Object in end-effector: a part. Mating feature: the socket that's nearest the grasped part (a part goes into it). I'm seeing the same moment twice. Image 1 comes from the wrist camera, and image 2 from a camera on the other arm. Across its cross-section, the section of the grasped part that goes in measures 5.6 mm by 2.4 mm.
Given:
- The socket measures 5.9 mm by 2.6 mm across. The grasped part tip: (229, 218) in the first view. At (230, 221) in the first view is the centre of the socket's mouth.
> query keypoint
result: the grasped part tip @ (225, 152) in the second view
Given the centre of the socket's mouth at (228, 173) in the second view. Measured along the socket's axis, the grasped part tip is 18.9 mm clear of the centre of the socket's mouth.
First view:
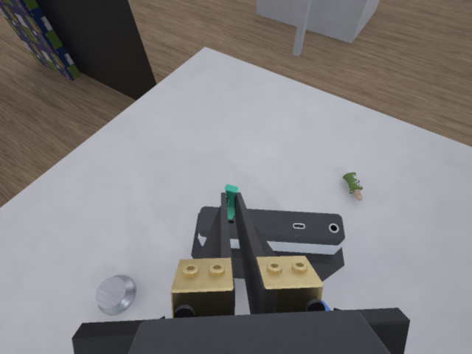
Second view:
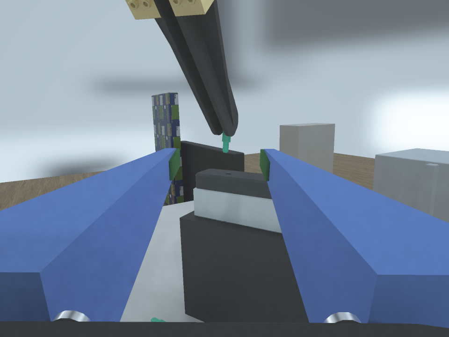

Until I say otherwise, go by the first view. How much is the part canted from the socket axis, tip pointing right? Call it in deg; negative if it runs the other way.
-5
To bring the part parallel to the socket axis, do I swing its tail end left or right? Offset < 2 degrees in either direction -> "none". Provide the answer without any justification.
Left
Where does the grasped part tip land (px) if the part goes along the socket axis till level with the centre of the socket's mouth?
(230, 226)
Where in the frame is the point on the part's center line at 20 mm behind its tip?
(230, 205)
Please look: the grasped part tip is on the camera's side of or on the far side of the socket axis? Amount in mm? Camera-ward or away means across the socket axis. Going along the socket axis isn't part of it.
5 mm to the camera's side
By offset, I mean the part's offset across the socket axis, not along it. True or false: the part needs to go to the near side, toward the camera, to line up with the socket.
False
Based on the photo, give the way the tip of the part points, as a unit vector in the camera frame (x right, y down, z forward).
[-0.07, 0.59, 0.81]
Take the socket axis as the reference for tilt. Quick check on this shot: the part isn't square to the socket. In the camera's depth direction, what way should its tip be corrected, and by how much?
Away from the camera, 3°
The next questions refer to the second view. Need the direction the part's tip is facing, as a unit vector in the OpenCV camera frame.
[-0.08, 0.98, 0.17]
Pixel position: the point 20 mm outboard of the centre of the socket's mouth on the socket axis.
(227, 150)
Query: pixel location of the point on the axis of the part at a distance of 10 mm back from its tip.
(226, 140)
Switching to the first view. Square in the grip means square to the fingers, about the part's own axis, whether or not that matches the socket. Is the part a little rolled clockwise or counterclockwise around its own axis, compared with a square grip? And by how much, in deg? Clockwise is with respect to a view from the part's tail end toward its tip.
Unclear from this view: probably between 25 degrees clockwise and 15 degrees counterclockwise. I'd look again from closer, or from another side.
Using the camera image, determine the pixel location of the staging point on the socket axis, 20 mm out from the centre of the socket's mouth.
(229, 212)
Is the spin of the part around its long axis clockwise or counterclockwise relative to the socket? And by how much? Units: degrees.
Hard to tell from this view: probably between 23 degrees clockwise and 17 degrees counterclockwise. A closer look or another angle would help.
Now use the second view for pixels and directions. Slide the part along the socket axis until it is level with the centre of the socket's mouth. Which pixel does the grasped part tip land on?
(225, 174)
